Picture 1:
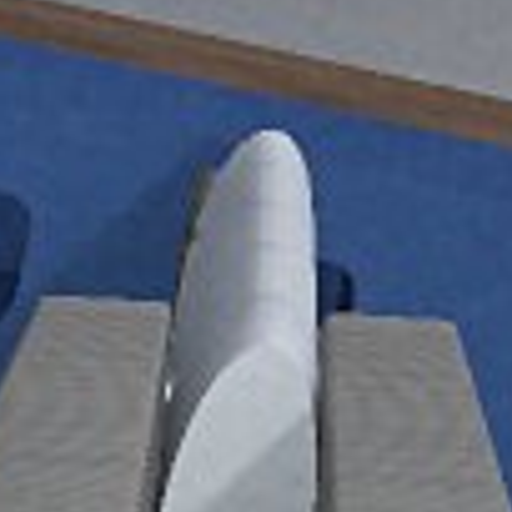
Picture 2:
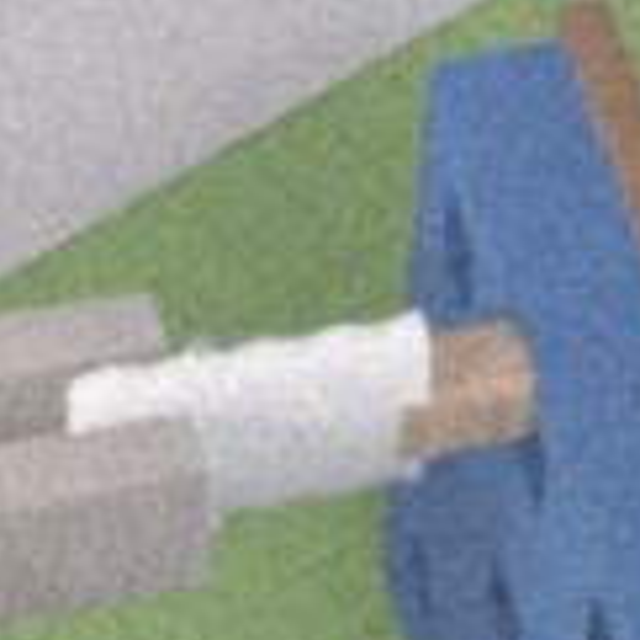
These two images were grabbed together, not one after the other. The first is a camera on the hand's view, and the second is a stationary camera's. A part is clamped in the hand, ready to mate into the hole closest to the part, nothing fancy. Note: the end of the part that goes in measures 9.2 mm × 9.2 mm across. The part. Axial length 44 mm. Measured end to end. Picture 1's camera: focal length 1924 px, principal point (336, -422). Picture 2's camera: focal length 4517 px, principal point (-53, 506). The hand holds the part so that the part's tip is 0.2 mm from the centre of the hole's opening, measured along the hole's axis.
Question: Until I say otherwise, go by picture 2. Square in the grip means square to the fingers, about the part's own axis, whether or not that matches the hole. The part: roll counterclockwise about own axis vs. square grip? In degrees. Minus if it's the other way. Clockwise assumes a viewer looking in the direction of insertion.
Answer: -7

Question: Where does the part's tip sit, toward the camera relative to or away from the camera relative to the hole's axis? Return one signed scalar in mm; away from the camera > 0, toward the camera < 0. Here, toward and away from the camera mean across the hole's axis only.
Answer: -2.7

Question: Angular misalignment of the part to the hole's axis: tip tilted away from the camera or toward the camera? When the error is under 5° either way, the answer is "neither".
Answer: neither

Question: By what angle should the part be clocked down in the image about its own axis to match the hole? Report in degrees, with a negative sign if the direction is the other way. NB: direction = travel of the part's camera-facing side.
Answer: 2
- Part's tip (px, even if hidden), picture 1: (246, 232)
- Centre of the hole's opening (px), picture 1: (280, 321)
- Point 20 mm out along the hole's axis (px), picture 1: (278, 446)
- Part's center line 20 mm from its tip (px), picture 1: (241, 344)
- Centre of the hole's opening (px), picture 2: (528, 451)
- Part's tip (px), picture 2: (519, 377)
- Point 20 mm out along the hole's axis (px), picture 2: (329, 486)
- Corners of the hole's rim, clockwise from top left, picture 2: (517, 376), (547, 460), (538, 525), (508, 442)
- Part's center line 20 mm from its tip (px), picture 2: (320, 414)
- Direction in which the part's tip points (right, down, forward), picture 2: [0.98, -0.18, 0.11]
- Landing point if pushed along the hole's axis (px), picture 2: (521, 377)
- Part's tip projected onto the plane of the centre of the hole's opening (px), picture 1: (246, 231)

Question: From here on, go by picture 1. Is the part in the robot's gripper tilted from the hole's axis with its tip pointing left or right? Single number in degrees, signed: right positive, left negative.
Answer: 0

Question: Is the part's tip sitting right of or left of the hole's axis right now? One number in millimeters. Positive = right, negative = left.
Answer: -2.9
